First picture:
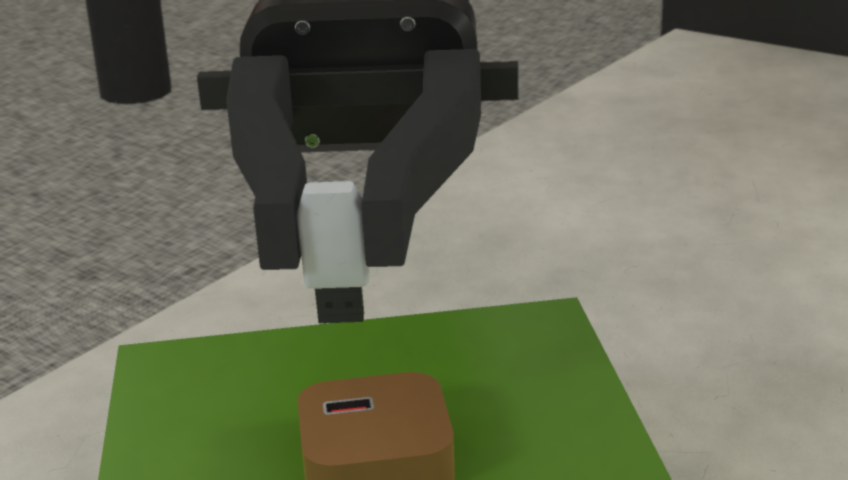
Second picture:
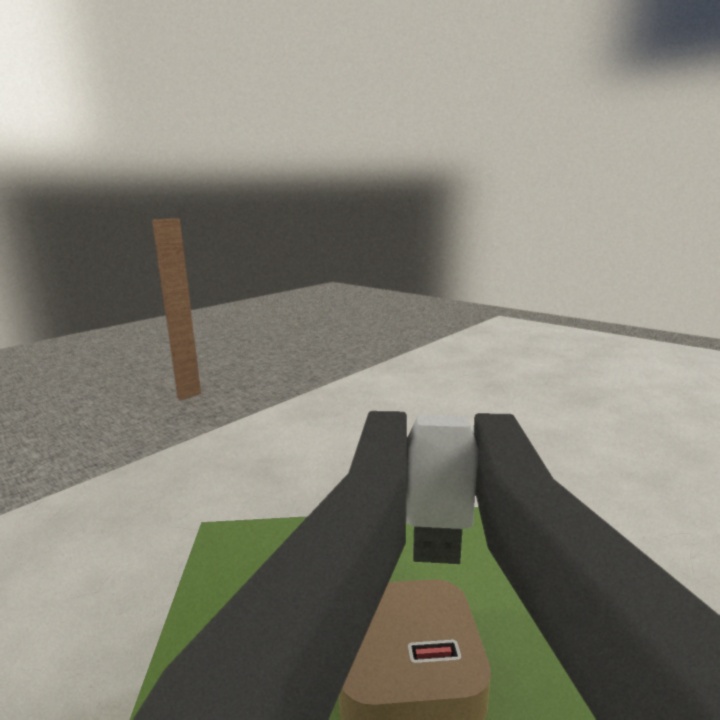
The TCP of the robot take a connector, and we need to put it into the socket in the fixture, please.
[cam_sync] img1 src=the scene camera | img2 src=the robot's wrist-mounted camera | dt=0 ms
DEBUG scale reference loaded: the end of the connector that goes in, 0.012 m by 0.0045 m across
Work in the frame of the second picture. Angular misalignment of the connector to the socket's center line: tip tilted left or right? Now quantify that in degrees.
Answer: 0 degrees
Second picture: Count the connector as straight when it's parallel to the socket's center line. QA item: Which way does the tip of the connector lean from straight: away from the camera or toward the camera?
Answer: The tip leans 2° toward the camera.
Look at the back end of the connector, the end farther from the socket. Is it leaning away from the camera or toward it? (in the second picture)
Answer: Away
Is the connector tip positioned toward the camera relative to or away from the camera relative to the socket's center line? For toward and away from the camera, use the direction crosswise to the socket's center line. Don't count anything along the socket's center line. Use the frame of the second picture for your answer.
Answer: Away
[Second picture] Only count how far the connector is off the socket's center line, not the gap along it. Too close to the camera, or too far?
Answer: Too far.
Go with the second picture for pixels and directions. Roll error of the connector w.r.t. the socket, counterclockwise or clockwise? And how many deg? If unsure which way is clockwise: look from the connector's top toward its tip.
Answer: Clockwise, 9 degrees
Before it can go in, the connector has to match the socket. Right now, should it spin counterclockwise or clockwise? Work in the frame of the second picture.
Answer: counterclockwise
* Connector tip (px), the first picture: [341, 318]
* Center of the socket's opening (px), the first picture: [348, 405]
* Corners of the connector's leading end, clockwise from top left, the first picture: [319, 315], [364, 313], [363, 322], [318, 324]
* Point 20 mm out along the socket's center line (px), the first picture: [343, 343]
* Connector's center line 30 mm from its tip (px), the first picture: [331, 218]
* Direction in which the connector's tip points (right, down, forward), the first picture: [0.05, 0.88, 0.48]
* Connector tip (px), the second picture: [436, 557]
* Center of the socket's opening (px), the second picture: [434, 651]
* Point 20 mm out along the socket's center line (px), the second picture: [436, 592]
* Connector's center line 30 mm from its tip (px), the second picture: [441, 453]
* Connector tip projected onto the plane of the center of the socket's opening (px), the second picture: [432, 643]
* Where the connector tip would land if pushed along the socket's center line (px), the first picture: [348, 410]
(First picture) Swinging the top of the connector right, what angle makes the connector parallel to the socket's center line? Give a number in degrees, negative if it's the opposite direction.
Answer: +1
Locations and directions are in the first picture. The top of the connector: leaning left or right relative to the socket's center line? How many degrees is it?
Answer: Left, 1 degree
